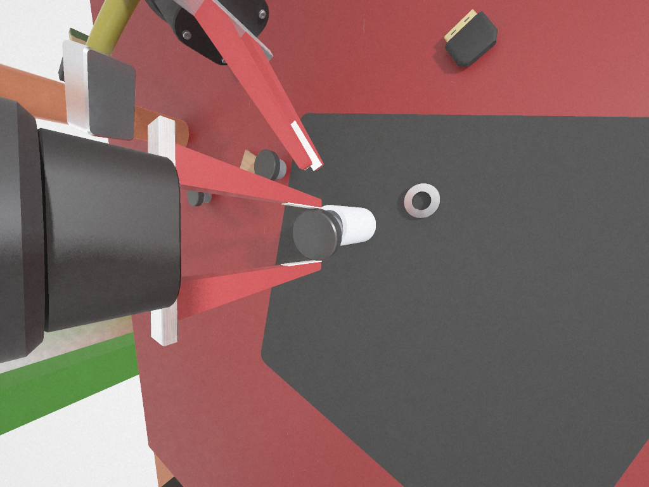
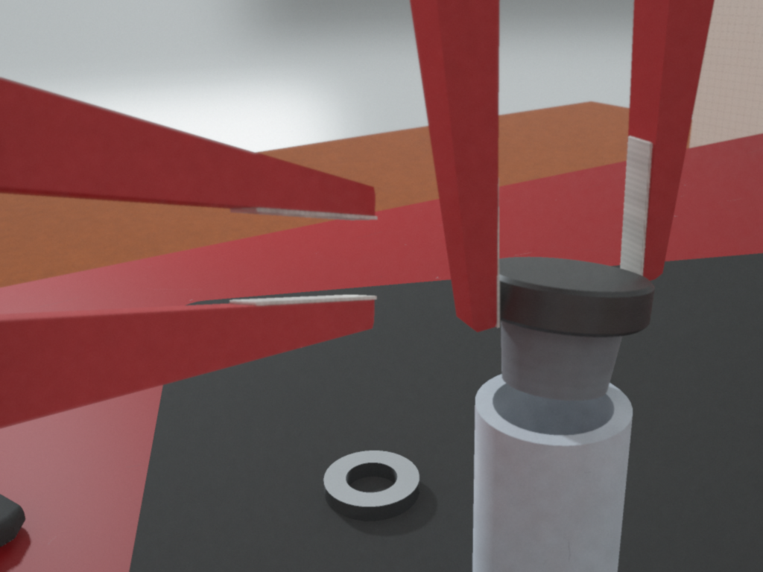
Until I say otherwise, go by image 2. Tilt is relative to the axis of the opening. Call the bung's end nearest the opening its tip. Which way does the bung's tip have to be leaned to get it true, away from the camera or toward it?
Away

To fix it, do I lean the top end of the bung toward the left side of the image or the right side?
Left side

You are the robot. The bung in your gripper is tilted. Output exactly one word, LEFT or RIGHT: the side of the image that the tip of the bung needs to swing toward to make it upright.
RIGHT

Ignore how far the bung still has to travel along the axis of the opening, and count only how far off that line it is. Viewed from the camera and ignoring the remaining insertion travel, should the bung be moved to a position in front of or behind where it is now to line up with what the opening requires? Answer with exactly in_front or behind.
in_front

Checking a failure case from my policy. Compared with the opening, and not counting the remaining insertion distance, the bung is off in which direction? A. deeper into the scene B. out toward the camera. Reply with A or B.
A
